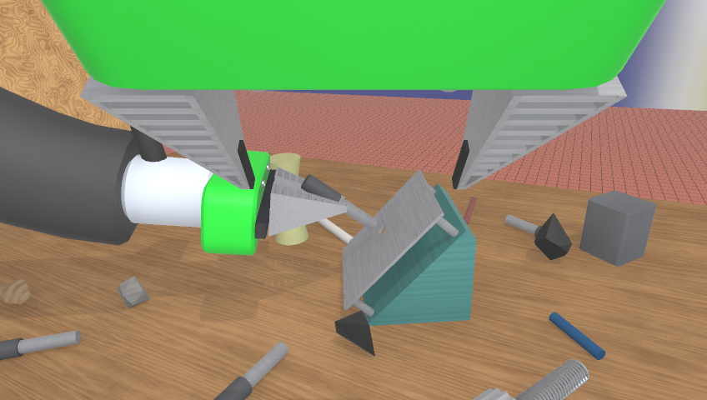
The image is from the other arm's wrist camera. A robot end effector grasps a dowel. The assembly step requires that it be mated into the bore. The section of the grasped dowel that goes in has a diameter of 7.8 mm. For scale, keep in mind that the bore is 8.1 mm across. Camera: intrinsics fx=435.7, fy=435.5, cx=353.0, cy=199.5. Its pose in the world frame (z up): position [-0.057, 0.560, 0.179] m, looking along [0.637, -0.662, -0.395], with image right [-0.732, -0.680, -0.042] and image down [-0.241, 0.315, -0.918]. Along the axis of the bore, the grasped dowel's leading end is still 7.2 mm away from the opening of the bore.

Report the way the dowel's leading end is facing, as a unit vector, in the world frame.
[-0.54, -0.57, -0.62]

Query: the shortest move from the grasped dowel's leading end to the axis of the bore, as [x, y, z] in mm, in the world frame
[0.0, 0.0, 0.0]

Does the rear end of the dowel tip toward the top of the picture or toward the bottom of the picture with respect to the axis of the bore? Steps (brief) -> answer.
Leading end at [373, 224]
50 mm back along its center line: [312, 185]
If it were straight, that would be at [315, 179]
The difference has a component of 6.6 px toward the bottom of the picture
At about 1.56 px/mm, that's 6.6 / 1.56 = 4.2 mm
Its rear end leans asin(4.2 / 50) = 5° that way, so its leading end points toward the top of the picture
Answer: Down

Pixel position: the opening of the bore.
[381, 230]

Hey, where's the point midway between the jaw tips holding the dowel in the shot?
[346, 204]

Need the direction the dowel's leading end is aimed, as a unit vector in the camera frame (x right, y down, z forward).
[0.81, 0.52, 0.28]

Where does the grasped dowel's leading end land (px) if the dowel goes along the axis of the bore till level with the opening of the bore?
[381, 230]

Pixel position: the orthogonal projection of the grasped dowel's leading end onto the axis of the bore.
[373, 224]
